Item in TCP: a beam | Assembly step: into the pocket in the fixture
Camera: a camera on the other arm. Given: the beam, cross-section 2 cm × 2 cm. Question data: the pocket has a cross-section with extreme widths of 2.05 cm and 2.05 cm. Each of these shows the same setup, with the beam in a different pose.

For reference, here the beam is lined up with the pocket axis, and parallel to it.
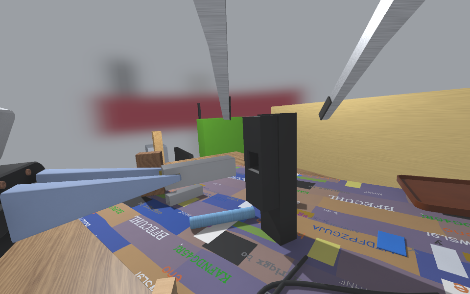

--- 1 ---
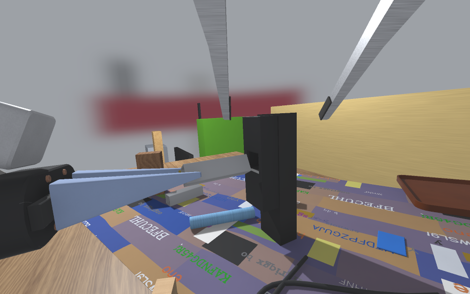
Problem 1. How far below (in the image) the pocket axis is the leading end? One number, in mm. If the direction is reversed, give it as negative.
2.0
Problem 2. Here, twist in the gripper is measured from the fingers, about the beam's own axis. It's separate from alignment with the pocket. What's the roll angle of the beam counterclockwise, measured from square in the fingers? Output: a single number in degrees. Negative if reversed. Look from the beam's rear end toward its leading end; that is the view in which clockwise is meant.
22
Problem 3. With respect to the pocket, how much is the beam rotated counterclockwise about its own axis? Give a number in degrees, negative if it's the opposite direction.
28
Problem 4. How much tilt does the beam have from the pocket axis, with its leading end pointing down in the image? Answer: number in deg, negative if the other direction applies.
0
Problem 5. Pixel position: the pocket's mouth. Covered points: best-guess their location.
(252, 161)
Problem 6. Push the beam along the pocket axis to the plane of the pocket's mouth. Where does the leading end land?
(250, 163)
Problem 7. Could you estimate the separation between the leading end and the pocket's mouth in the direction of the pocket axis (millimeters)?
8.0 mm

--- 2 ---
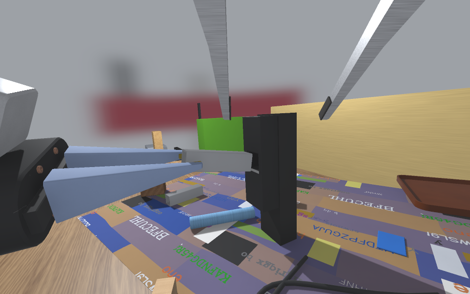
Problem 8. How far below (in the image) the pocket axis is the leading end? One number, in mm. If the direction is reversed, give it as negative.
-1.2
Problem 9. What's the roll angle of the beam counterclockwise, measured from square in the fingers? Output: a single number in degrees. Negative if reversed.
13
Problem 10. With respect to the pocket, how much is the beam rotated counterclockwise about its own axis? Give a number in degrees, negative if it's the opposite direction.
0
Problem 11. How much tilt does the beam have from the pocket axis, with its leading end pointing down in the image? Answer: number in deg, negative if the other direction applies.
10
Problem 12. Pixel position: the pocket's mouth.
(252, 161)
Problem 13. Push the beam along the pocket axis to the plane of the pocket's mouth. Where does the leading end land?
(253, 160)
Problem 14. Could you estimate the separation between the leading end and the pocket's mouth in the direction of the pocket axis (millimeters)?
8.5 mm

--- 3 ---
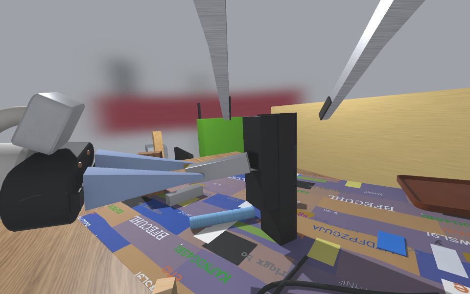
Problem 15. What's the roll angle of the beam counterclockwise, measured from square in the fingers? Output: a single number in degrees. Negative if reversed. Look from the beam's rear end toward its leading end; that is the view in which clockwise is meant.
16
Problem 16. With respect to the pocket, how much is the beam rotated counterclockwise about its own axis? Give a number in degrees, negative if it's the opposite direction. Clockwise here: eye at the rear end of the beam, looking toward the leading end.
2
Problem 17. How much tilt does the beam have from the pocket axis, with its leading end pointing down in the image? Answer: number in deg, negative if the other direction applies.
-1
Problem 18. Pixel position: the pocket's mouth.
(252, 161)
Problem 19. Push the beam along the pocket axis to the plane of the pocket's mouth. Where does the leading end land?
(253, 161)
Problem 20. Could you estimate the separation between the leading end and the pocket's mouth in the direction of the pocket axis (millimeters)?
7.1 mm

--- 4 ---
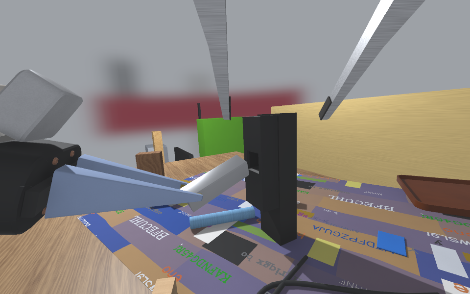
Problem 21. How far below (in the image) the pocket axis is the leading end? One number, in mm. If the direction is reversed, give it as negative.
1.9
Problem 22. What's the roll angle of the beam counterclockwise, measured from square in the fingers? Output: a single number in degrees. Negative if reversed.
-20
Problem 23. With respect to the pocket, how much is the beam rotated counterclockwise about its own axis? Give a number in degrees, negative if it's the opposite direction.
-18
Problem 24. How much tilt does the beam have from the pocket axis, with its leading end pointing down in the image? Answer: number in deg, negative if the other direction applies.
-20
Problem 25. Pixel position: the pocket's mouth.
(252, 161)
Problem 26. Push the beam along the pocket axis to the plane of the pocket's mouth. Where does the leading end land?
(252, 162)
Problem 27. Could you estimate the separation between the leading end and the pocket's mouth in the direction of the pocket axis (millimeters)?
13.5 mm

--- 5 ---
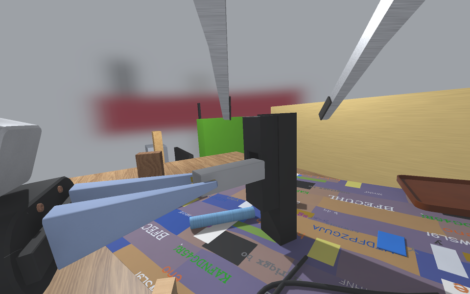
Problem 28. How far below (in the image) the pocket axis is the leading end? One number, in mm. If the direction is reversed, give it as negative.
9.0
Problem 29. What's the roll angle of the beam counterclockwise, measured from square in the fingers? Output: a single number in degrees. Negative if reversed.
0
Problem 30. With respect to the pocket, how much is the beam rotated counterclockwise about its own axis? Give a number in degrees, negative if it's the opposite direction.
0
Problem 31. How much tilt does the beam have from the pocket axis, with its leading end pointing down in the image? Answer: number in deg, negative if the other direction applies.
-2
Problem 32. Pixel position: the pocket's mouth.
(252, 161)
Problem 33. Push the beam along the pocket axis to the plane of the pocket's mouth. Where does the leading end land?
(260, 167)
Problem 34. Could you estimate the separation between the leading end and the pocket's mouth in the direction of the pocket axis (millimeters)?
3.3 mm

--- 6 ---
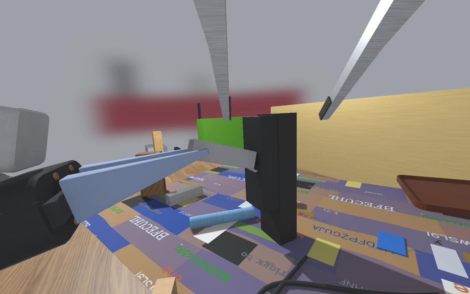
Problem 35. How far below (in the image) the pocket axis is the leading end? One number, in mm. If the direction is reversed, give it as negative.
-2.2
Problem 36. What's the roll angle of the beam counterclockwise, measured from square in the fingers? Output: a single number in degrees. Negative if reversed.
2
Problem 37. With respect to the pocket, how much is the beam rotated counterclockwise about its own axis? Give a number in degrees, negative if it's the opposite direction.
5
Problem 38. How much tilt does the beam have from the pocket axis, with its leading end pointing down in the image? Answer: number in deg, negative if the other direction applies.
17
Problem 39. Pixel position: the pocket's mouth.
(252, 161)
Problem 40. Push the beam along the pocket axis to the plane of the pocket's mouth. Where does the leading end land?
(252, 159)
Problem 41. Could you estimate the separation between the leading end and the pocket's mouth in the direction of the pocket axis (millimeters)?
3.3 mm

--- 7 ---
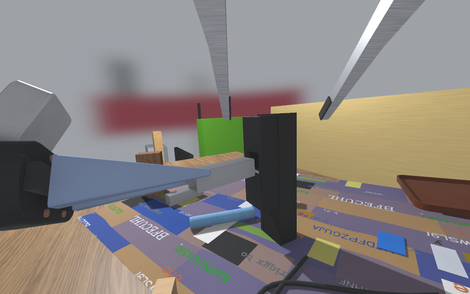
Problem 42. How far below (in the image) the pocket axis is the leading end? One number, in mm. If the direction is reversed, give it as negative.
4.7
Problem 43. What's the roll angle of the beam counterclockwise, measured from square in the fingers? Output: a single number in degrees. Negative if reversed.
-24
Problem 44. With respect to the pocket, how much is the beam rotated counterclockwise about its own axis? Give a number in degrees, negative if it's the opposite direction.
1
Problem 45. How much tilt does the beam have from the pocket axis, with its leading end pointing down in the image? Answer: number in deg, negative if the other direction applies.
-3
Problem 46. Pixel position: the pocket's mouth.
(252, 161)
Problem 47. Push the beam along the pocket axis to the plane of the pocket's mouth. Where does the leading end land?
(252, 165)
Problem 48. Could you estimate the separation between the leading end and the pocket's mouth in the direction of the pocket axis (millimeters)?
5.2 mm
